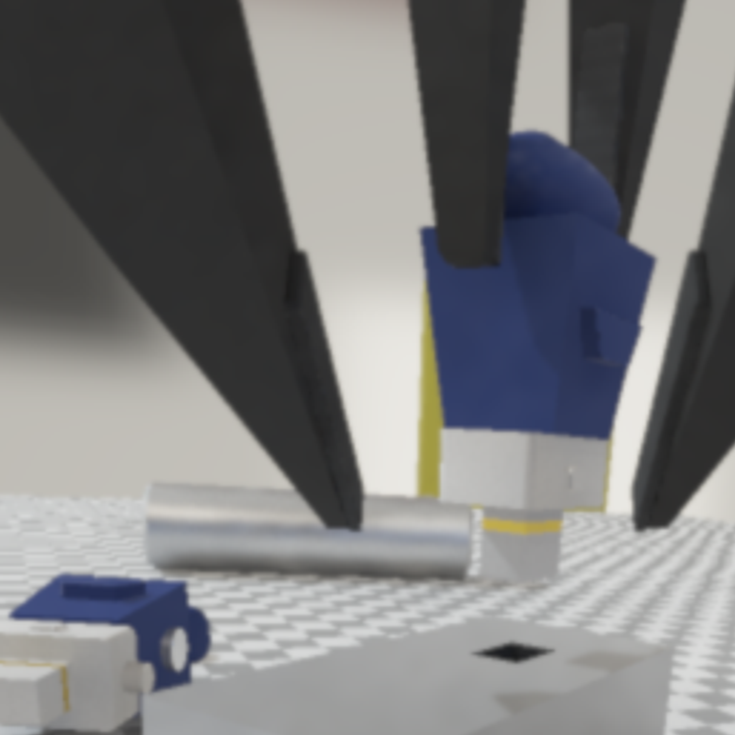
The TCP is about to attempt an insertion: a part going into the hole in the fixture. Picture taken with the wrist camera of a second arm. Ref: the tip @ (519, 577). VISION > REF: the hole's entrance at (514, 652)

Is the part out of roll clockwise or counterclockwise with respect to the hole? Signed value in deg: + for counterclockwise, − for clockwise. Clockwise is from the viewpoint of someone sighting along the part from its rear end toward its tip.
0

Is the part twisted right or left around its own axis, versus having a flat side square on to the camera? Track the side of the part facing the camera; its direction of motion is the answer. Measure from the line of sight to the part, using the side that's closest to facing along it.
Left

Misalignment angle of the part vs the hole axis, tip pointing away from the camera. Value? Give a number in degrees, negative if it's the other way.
0
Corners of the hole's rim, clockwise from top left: (473, 653), (512, 642), (553, 650), (516, 662)
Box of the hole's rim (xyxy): [473, 642, 553, 662]
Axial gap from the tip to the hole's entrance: 11.3 mm
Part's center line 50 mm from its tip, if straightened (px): (545, 196)
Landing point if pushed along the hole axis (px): (514, 652)
